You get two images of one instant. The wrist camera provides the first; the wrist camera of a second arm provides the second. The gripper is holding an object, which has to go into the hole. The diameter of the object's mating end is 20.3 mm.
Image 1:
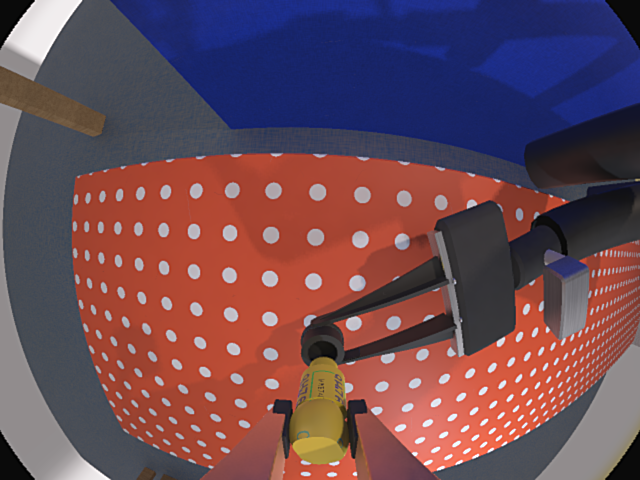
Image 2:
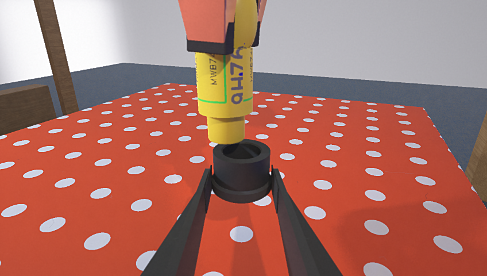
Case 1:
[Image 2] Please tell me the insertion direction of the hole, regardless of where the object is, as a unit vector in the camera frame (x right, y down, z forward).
[0.00, 0.92, 0.39]

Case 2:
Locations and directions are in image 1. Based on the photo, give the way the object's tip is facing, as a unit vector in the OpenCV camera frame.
[0.04, -0.08, 1.00]

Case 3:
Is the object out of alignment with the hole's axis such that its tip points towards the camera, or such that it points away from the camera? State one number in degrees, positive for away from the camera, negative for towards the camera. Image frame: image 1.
-1

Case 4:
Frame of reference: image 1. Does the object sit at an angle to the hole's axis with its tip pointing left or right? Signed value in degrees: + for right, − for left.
3

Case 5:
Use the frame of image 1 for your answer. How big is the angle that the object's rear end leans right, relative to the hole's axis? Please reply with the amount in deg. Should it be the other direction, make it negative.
-3

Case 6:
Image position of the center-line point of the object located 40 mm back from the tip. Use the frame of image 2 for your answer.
(224, 63)

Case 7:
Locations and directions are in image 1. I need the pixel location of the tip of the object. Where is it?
(323, 367)

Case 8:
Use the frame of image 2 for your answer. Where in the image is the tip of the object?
(226, 137)

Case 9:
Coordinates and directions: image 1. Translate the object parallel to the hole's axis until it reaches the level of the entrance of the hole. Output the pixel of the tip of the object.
(323, 363)

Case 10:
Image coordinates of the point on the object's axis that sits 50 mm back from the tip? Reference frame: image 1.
(320, 417)

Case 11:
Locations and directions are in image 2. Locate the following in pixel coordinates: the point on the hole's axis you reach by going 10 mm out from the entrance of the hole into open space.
(241, 133)

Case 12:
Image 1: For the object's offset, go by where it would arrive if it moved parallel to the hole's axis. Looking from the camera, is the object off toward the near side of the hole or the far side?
Far side

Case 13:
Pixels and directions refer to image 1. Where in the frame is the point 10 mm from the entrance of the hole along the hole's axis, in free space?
(322, 360)

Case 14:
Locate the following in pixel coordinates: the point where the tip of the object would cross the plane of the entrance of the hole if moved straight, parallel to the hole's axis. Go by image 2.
(226, 148)

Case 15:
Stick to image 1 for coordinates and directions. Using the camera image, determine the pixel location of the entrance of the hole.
(322, 353)

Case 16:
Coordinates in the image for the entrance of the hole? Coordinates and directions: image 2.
(241, 150)
